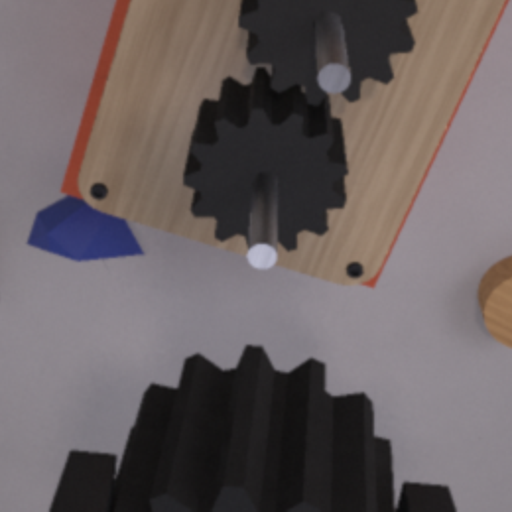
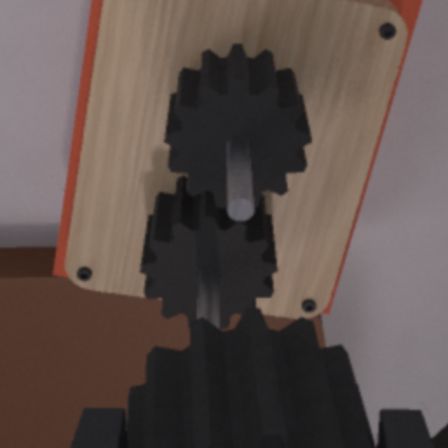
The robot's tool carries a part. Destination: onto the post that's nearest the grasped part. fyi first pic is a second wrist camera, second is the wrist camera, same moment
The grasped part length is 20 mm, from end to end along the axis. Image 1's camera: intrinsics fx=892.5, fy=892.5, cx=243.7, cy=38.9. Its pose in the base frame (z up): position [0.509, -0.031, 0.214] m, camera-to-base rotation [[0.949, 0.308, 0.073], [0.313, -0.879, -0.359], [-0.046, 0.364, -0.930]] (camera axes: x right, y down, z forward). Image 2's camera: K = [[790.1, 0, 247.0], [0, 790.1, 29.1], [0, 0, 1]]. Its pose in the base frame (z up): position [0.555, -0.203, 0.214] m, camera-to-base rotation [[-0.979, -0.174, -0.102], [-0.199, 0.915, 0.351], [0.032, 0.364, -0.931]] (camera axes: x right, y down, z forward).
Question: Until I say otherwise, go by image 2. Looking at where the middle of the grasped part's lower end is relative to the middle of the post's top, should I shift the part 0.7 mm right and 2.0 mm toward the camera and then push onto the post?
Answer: No. Tilt the part's tail end 4° left, pivoting on its leading end. Then make that move, and slide it straight on.
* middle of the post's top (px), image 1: [262, 256]
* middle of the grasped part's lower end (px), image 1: [259, 451]
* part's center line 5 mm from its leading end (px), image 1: [255, 484]
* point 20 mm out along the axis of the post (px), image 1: [258, 335]
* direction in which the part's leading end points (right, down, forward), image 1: [0.11, -0.36, 0.93]
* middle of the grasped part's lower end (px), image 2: [244, 401]
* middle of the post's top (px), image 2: [240, 209]
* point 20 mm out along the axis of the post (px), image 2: [243, 278]
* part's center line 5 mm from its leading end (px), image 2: [247, 430]
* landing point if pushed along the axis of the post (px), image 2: [237, 218]
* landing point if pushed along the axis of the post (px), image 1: [267, 246]
